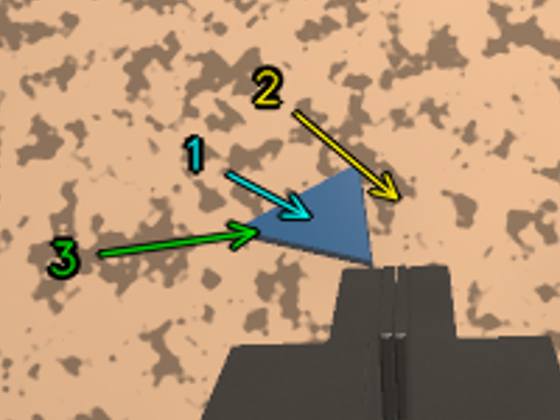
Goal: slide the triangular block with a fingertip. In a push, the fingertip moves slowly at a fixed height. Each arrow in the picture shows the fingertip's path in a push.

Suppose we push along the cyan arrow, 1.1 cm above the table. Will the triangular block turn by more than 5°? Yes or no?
Yes
